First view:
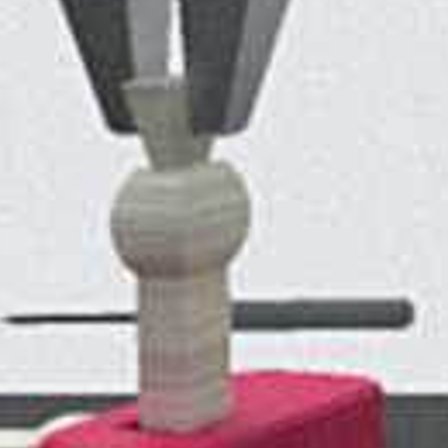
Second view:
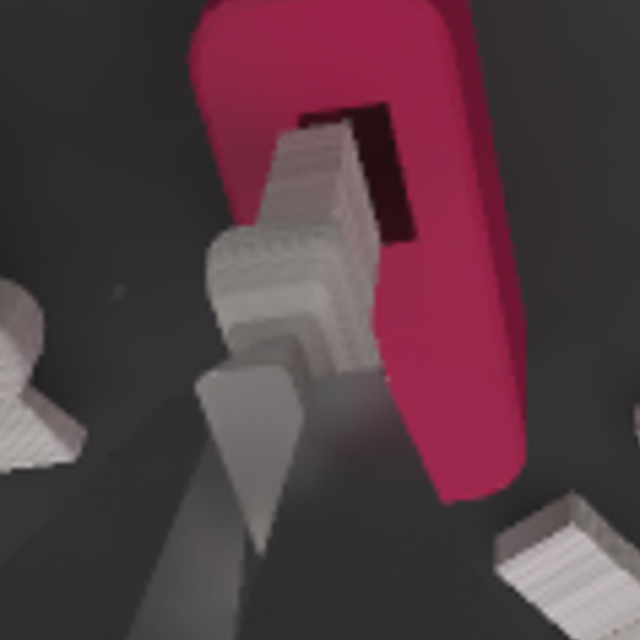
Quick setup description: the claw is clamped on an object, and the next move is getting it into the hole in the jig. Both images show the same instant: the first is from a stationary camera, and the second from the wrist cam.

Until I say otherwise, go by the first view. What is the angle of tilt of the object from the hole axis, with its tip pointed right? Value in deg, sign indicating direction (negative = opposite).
1
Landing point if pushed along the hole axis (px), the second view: (332, 184)
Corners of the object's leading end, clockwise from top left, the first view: (141, 427), (186, 410), (230, 413), (185, 431)
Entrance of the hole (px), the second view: (358, 180)
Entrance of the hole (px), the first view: (168, 420)
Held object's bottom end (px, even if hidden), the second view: (332, 185)
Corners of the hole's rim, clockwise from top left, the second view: (297, 116), (386, 103), (417, 241), (333, 252)
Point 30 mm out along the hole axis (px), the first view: (166, 227)
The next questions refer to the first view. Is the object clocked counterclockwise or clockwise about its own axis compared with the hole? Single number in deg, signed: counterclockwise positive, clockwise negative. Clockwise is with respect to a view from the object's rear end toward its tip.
1
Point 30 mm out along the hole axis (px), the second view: (334, 331)
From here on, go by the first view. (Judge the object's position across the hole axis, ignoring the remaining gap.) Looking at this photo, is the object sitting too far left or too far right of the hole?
It's sitting too far right.
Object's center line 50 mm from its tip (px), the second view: (280, 457)
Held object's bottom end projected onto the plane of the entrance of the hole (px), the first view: (186, 422)
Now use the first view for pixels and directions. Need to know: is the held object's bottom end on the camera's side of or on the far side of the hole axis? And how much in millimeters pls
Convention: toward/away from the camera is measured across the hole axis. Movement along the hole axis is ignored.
Camera's side, 1.5 mm
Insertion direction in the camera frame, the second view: [0.04, -0.65, 0.76]
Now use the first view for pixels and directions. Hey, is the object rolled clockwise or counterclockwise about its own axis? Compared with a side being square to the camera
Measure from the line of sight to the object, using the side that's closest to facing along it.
Clockwise
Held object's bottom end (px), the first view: (186, 420)
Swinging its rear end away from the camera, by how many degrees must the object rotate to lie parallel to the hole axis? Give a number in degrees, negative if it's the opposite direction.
1
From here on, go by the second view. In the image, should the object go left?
No
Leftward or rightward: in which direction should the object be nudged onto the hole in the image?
Rightward
